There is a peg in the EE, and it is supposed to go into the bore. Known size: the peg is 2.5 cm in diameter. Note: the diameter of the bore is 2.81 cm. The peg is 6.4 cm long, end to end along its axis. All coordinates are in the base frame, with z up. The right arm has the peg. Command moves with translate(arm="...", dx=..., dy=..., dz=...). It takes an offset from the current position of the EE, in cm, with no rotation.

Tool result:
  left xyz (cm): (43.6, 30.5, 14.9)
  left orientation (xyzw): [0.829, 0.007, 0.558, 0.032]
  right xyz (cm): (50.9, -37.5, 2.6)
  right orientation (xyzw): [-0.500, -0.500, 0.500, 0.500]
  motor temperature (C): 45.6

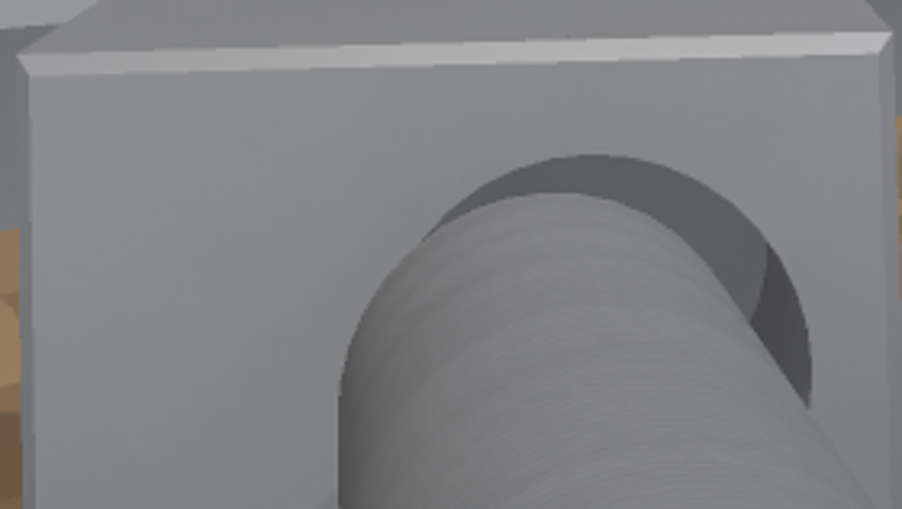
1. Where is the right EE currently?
(50.9, -37.5, 2.6)
